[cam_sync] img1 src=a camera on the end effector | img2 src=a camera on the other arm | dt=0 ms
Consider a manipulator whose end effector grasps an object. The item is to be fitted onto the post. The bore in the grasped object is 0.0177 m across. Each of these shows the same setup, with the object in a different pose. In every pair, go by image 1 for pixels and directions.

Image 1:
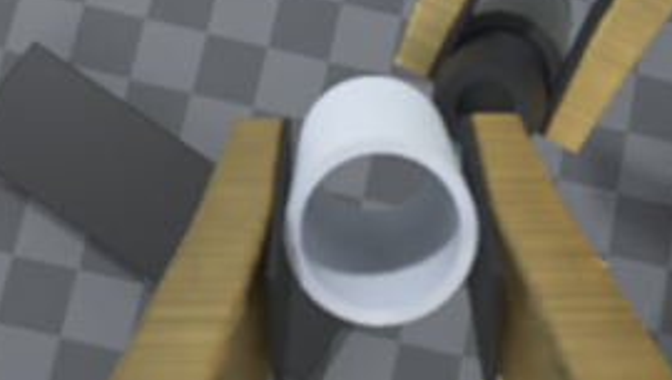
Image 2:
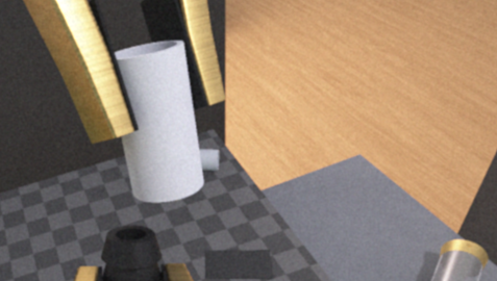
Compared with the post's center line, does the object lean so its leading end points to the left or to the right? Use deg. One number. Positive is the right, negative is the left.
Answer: -11

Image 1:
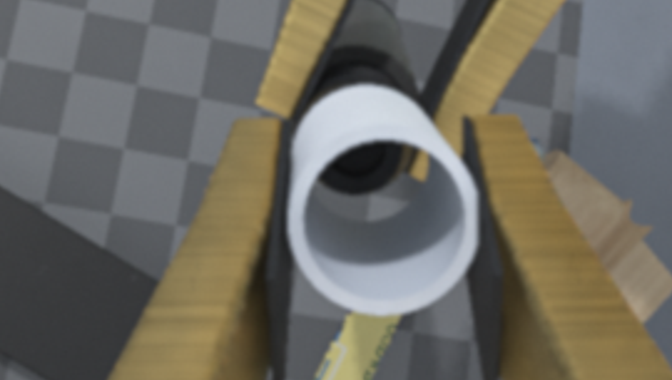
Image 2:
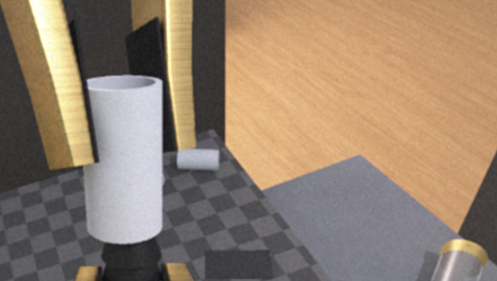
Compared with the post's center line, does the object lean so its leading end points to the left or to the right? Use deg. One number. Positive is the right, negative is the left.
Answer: -2
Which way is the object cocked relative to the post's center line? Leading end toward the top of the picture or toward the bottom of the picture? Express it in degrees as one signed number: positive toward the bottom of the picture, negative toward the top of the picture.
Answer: 4

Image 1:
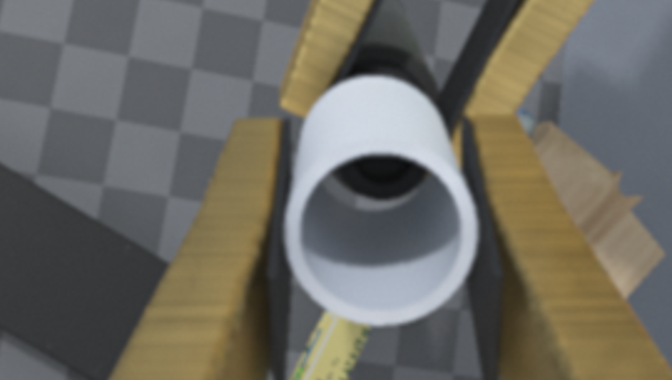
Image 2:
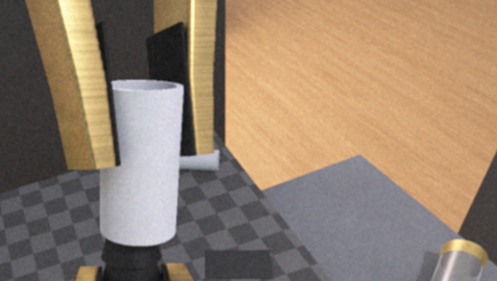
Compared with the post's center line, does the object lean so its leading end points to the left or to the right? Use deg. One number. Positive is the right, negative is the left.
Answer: 1
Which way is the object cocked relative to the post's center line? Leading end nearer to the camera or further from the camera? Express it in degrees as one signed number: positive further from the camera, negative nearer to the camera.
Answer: 3

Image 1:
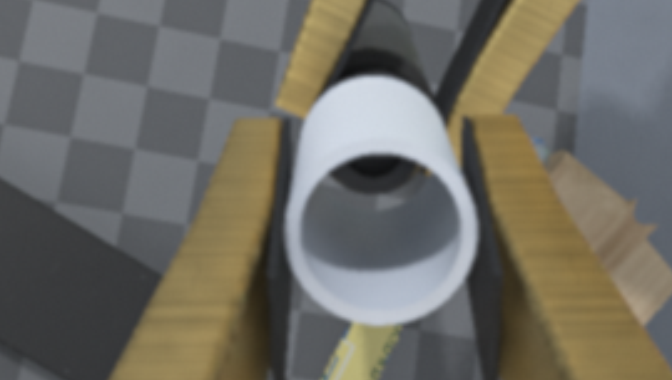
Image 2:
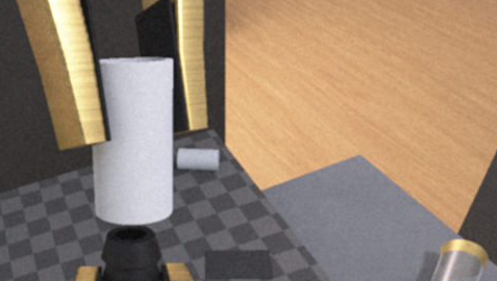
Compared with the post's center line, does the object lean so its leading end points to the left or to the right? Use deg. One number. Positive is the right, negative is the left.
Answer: 0
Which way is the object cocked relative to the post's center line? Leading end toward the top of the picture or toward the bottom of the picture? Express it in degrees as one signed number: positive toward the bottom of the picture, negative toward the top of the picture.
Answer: 0

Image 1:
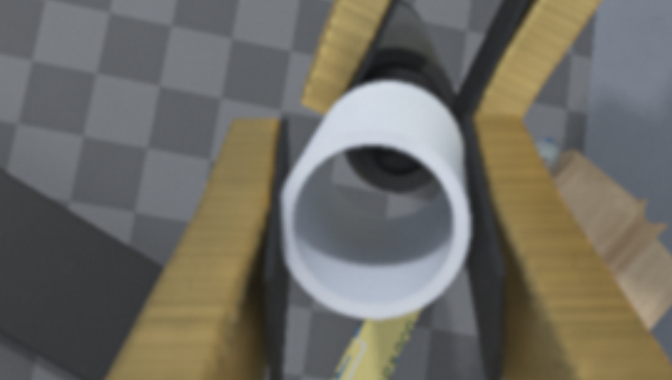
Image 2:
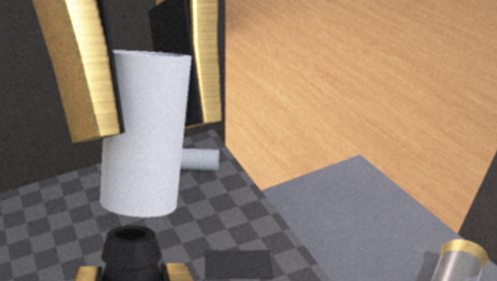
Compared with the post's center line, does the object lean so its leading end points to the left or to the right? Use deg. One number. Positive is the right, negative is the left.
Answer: 4
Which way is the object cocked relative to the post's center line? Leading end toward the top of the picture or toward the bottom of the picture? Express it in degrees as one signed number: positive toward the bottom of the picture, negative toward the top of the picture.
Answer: 2

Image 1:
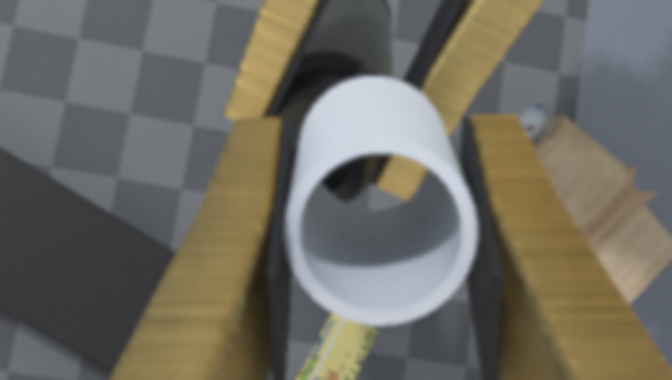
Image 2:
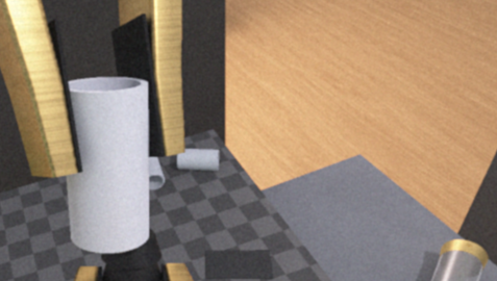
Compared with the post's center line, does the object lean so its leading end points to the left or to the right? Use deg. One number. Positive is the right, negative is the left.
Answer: -1
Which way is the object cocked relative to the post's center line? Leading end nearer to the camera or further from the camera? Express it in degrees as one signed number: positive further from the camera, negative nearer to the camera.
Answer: 4
